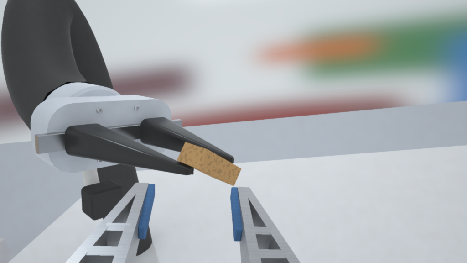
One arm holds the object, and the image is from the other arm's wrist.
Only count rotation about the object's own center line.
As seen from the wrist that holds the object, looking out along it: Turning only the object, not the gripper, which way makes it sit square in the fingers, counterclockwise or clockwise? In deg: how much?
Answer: clockwise, 30°
